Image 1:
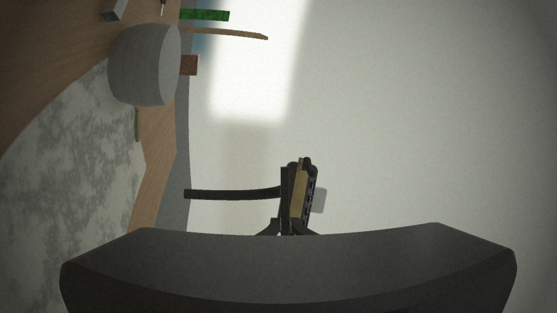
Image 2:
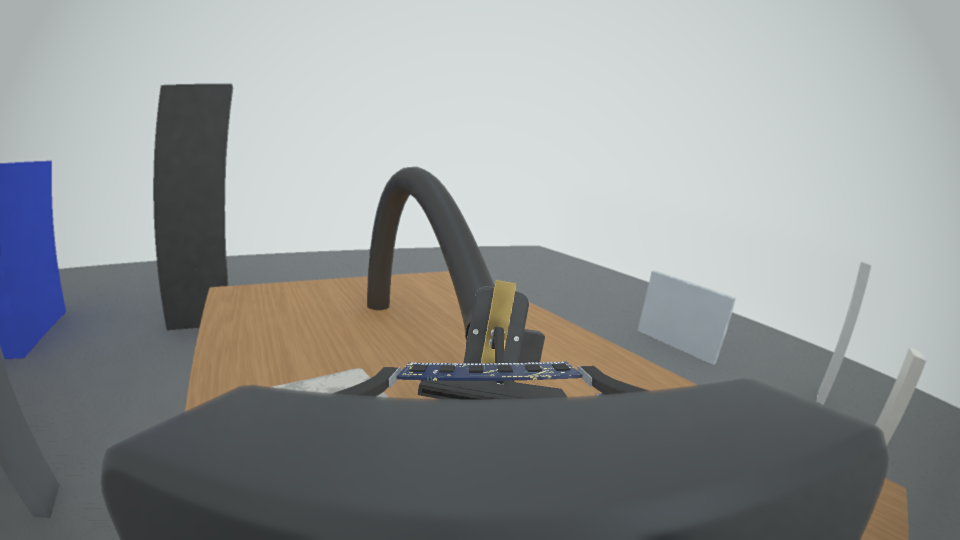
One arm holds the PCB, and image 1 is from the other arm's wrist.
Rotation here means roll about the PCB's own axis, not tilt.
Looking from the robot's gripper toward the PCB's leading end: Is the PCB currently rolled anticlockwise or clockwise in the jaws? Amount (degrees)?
0.0°
